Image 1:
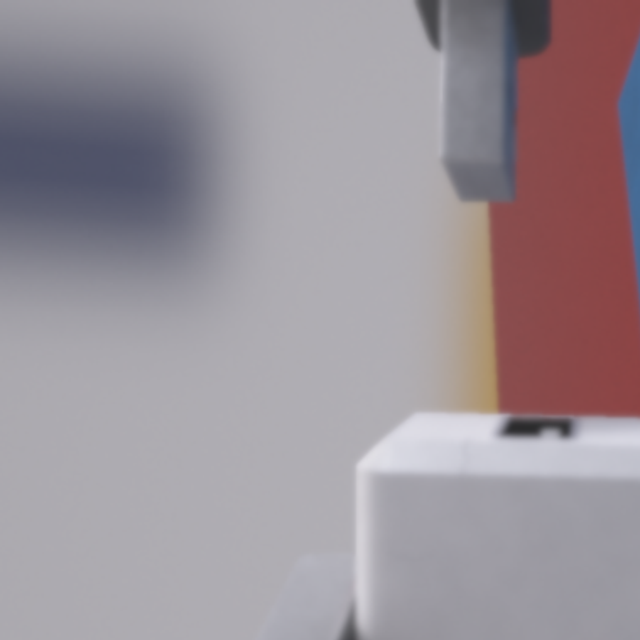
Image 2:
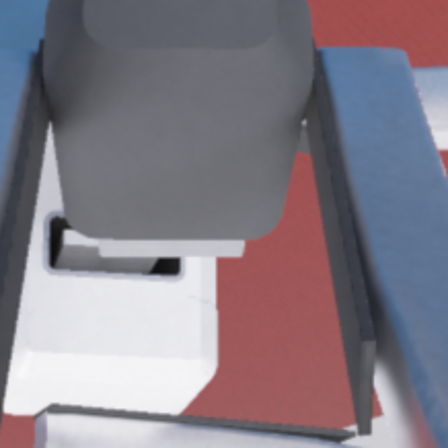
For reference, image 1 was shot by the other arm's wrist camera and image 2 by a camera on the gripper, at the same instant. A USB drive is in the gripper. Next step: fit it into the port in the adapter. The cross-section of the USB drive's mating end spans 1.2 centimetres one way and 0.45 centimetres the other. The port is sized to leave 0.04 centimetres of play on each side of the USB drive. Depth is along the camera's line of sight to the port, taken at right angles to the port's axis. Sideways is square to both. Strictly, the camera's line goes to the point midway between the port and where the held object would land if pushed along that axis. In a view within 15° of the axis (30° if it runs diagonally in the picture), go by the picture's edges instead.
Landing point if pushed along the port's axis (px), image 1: (477, 429)
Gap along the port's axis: 18 mm

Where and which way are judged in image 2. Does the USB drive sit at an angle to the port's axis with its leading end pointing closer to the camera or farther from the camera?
Farther

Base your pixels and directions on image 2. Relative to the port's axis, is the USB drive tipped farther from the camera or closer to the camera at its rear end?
Closer
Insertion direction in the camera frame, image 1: [-0.03, 0.99, 0.16]
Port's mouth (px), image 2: (115, 246)
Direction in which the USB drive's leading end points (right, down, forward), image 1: [-0.02, 1.00, -0.03]
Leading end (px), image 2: (171, 231)
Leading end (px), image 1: (480, 183)
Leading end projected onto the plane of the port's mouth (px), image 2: (134, 293)
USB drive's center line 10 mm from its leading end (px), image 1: (482, 47)

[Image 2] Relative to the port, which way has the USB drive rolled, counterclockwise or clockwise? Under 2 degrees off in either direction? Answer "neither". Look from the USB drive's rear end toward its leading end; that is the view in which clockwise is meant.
neither
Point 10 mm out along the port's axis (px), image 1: (540, 296)

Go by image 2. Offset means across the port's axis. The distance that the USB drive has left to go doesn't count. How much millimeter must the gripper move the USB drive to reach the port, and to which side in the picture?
4 mm to the left

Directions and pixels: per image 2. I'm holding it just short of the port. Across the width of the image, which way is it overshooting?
To the right.

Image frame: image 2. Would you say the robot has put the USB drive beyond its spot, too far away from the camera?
No
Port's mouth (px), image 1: (538, 427)

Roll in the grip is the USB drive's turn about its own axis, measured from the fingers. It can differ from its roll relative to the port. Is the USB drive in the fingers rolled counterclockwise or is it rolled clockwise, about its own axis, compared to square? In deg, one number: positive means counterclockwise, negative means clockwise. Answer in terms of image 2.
-0.3
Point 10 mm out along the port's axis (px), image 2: (132, 211)
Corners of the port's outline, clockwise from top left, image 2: (49, 215), (180, 223), (180, 277), (47, 269)
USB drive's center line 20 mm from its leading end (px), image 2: (174, 144)

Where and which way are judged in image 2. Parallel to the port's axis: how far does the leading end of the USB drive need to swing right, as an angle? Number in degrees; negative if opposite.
-9.0

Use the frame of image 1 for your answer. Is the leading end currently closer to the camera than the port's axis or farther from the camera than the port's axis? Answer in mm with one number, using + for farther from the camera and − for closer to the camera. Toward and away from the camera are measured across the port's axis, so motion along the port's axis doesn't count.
-2

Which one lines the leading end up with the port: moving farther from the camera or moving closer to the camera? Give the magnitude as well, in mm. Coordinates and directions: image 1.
2 mm farther
